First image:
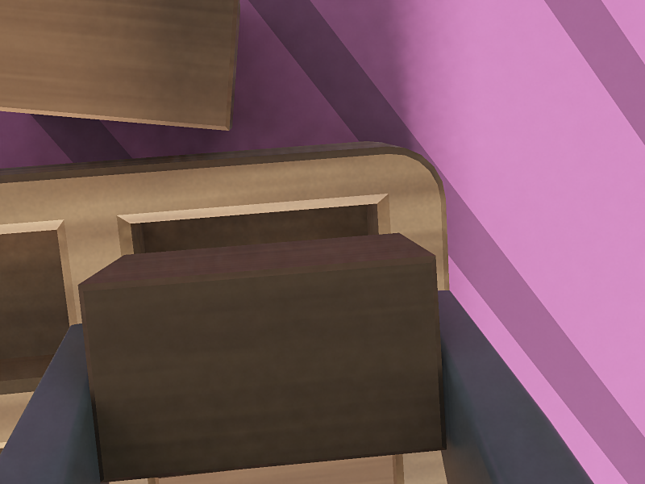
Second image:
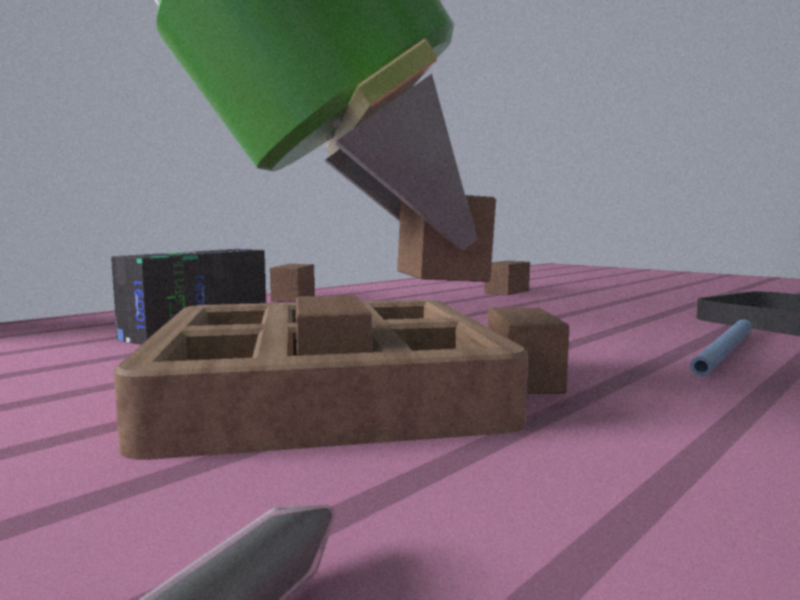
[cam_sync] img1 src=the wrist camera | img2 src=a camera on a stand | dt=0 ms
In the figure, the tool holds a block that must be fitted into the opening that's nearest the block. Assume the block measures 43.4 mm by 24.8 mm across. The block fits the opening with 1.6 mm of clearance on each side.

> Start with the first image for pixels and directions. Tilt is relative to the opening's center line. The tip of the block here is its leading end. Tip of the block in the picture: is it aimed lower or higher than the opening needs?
lower
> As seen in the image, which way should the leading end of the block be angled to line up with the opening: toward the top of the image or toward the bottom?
top
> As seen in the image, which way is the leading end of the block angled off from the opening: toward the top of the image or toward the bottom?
bottom
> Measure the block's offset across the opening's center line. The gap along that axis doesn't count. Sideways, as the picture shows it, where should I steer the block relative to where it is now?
Further left
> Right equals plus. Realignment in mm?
-0.8 mm
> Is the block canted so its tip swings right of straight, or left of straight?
Right
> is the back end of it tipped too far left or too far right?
left
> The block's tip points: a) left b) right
b
